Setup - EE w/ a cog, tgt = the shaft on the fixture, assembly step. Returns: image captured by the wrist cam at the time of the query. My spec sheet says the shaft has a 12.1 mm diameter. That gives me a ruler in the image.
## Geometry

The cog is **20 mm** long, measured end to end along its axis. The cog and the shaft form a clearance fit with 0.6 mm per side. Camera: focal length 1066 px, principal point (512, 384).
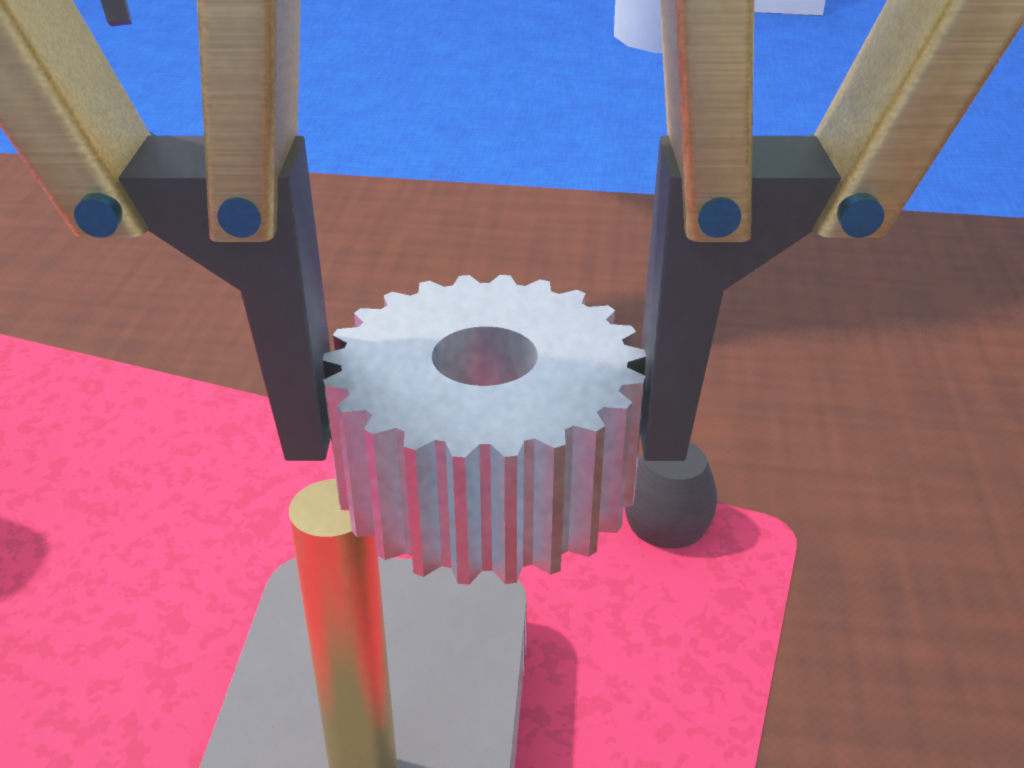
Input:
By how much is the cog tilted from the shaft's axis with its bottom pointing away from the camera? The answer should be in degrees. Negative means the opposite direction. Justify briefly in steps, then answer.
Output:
If it were straight, the cog would be seen about 49° from end-on
It's seen about 49° from end-on
Its top leans 49 - 49 = 0°
Answer: 0

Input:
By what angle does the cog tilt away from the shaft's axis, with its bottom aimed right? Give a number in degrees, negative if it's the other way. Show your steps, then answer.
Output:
Bottom at (486, 476)
20 mm back along its center line: (484, 355)
If it were straight, that would be at (486, 356)
The difference has a component of 1.3 px left
At about 7.92 px/mm, that's 1.3 / 7.92 = 0.2 mm
Its top leans asin(0.2 / 20) = 1° that way, so its bottom points right
Answer: 1

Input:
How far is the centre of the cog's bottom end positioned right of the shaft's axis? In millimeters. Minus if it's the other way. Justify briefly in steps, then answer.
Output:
Bottom at (486, 476), shaft at (331, 506)
Gap along the axis ≈ 9.1 mm
Pushed straight on, it lands at (487, 524)
Its miss has a component of 154.4 px right
Scale that way ≈ 7.02 px/mm
Offset = 154.4 / 7.02 = 22.0 mm
Answer: 22.0

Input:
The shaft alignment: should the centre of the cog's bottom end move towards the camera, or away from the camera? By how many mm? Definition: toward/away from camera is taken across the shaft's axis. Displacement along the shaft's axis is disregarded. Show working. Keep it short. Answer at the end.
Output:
Bottom at (486, 476), shaft at (331, 506)
Gap along the axis ≈ 9.1 mm
Pushed straight on, it lands at (487, 524)
Its miss has a component of 29.7 px towards the camera
Scale that way ≈ 4.83 px/mm
Offset = 29.7 / 4.83 = 6.1 mm
Answer: 6.1 mm away
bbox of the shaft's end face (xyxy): [289, 479, 373, 536]
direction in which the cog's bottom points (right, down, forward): [0.00, 0.81, 0.58]
